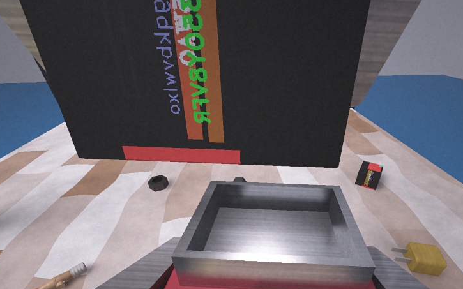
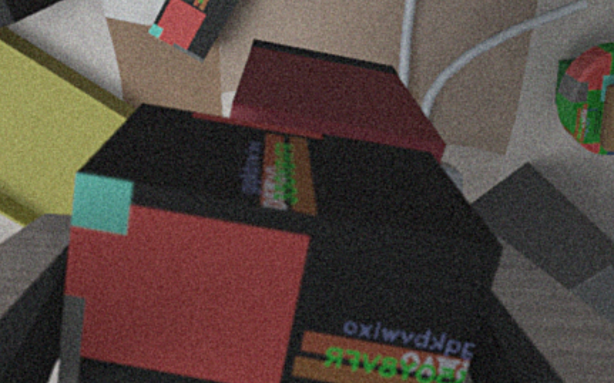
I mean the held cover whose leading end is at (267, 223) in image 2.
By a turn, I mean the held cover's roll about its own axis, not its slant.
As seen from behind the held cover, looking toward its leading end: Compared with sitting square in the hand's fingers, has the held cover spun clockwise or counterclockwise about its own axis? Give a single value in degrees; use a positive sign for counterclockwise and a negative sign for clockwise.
-7

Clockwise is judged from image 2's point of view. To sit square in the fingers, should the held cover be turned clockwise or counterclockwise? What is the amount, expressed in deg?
Counterclockwise, 7°

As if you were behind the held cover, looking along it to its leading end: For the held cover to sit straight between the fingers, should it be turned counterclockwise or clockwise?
Counterclockwise

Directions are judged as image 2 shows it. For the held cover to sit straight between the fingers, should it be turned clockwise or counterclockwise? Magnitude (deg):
Counterclockwise, 7°
